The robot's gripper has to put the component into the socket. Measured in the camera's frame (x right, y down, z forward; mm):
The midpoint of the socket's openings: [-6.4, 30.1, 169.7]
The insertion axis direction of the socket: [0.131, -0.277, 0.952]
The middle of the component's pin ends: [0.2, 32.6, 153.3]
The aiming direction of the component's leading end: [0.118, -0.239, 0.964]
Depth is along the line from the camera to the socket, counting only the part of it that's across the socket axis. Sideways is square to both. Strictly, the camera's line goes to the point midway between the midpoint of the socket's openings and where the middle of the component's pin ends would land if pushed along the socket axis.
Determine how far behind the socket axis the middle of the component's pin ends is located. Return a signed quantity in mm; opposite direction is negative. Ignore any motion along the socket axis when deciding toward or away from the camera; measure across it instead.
-4.6
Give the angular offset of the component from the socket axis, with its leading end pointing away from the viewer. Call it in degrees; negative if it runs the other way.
2
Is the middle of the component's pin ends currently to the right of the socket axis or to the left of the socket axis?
Right
